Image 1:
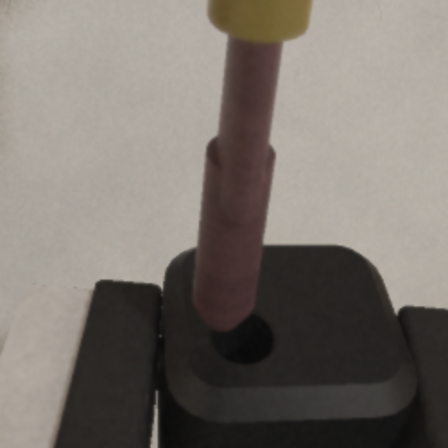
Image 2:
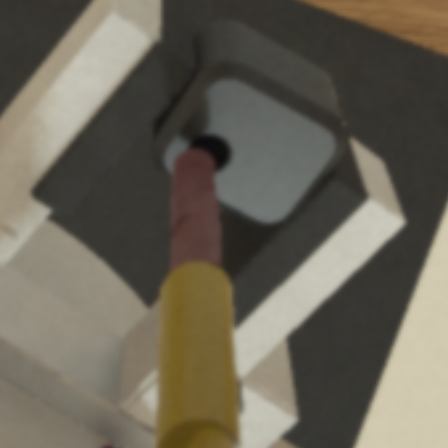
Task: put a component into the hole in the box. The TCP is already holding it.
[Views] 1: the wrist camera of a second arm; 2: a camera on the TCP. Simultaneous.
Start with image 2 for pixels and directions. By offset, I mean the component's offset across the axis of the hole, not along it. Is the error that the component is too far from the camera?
No
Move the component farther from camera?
Yes
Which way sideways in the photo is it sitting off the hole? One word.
left
